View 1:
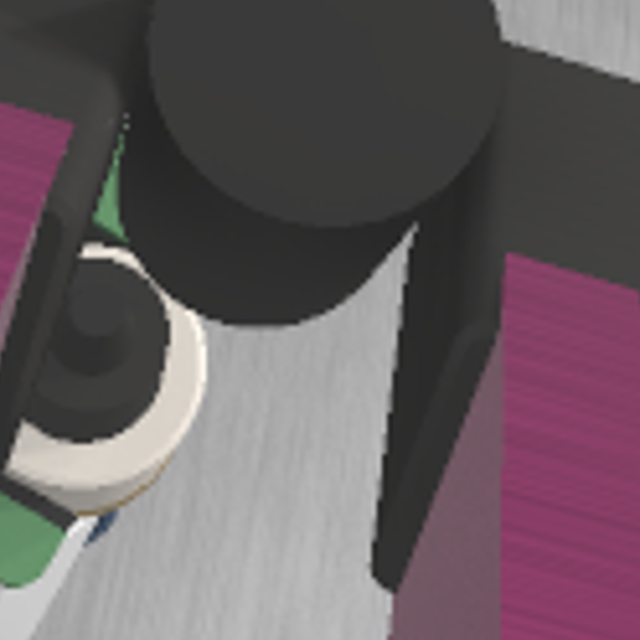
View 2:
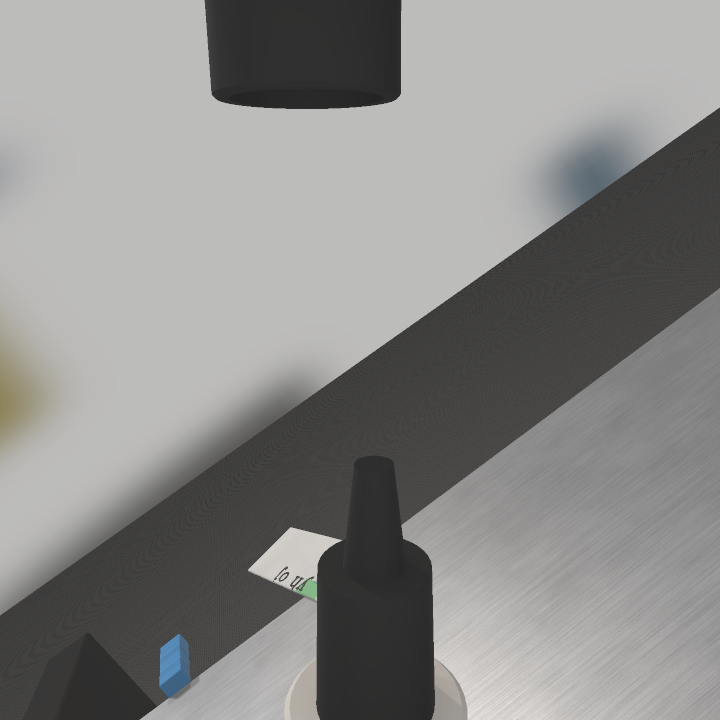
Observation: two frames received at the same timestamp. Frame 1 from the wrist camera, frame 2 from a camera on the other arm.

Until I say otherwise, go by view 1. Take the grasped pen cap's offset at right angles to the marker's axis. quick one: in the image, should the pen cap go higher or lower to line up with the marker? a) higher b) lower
b

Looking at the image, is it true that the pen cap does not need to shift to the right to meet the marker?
Yes

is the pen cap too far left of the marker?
no

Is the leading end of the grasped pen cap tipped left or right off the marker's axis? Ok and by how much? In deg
0°
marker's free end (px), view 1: (98, 309)
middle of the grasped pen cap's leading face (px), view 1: (260, 188)
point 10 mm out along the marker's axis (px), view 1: (104, 285)
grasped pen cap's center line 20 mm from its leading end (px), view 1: (301, 106)
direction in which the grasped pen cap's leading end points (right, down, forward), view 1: [-0.25, 0.25, 0.94]
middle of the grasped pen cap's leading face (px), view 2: (307, 99)
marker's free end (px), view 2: (373, 463)
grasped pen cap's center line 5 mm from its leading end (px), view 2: (305, 35)
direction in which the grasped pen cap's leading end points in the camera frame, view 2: [0.01, 0.96, 0.29]
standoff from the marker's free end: 3.2 cm
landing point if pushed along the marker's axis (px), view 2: (318, 440)
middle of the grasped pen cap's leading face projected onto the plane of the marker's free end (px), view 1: (212, 282)
